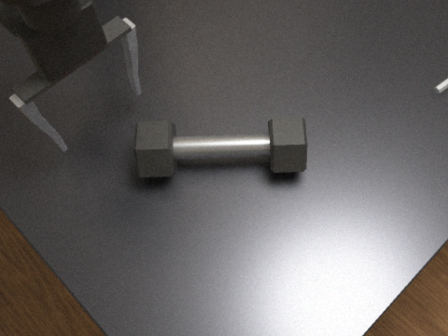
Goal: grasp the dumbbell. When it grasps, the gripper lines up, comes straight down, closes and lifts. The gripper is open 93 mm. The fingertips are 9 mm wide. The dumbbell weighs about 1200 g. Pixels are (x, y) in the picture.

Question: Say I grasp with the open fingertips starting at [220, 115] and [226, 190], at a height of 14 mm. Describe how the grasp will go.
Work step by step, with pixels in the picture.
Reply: Way in: clear.
The fingers overlap it by 27 mm from their tips.
Width at the pads: 24 mm
Once gripped, the pads press on it head-on.
Weight: about 1200 g
Center of mass: [222, 146], 1 mm horizontally from the middle of where it's gripped
The pads can hold that.
Answer: It's held firmly, and lifts cleanly.
